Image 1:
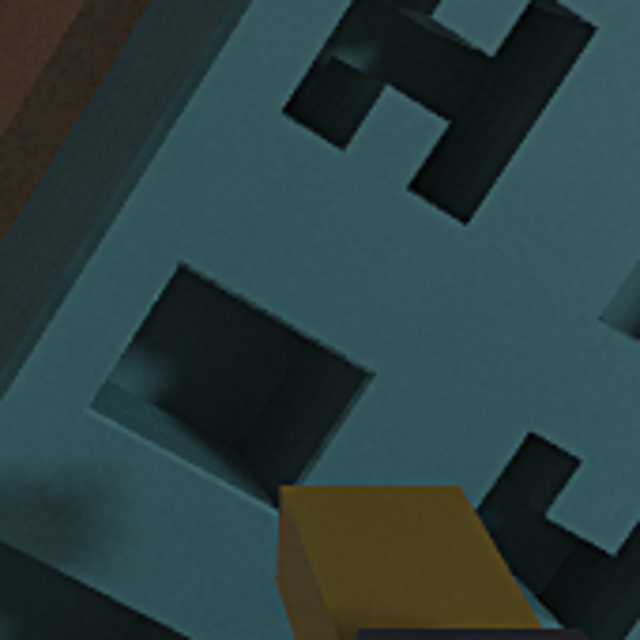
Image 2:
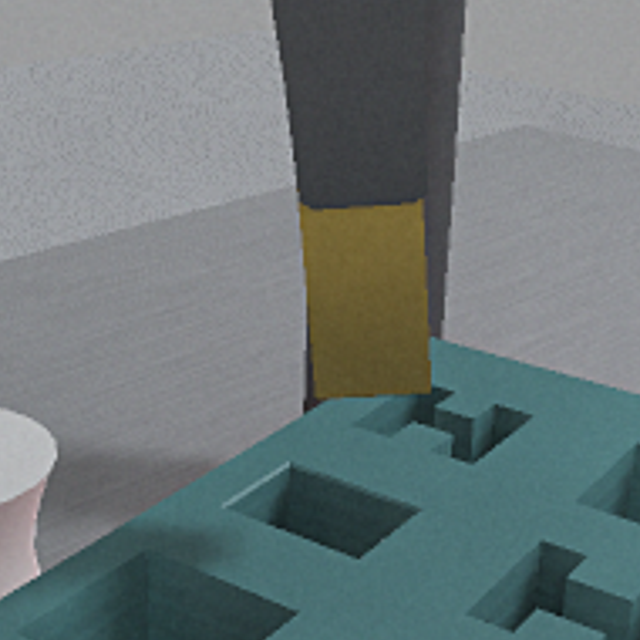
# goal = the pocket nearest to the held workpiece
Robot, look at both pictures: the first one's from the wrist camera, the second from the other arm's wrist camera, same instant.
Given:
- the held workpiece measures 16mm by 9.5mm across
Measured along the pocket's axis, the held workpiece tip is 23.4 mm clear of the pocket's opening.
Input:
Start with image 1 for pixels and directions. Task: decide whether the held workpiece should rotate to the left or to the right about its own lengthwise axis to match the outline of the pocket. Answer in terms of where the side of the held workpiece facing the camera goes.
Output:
right
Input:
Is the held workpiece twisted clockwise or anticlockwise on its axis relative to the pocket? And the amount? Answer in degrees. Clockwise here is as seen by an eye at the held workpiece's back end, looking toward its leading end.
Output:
31° anticlockwise
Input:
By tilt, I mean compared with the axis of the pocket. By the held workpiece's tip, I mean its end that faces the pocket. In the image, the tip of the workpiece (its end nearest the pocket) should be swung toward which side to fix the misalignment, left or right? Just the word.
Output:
left
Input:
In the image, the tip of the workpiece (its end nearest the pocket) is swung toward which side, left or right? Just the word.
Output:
right
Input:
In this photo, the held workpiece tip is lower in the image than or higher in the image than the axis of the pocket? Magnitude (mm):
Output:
5.1 mm lower
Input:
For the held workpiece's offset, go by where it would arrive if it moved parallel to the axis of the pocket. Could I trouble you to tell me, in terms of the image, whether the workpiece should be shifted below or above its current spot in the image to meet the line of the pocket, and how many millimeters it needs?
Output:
Above, 5.1 mm
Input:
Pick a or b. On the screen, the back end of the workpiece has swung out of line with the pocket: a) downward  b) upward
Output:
a
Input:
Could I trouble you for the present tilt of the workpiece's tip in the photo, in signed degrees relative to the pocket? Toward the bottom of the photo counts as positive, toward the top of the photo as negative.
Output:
-3°
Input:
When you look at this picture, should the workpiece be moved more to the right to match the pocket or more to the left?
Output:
left
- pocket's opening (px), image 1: (230, 391)
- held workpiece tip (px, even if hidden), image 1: (365, 530)
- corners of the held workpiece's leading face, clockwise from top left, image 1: (285, 487), (451, 487), (444, 571), (280, 571)
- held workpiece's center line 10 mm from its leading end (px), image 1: (390, 585)
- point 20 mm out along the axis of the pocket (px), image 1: (287, 467)
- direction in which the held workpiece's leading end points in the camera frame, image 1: [0.00, -0.31, 0.95]
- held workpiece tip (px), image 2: (373, 382)
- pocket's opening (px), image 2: (321, 507)
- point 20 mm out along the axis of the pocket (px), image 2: (327, 386)
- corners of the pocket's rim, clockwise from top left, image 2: (224, 505), (289, 463), (418, 509), (357, 557)
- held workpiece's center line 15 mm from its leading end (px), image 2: (366, 284)
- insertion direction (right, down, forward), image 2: [-0.03, 0.92, 0.38]
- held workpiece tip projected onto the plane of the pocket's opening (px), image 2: (364, 526)
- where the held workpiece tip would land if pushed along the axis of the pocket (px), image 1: (290, 435)
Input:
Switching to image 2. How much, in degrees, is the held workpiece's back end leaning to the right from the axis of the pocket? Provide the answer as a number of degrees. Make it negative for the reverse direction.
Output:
-7
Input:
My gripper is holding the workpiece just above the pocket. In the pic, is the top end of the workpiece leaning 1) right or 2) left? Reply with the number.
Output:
2
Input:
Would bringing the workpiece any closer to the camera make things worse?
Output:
Yes
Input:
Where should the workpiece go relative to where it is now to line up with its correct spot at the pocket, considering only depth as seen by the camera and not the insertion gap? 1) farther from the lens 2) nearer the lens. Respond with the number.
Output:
1
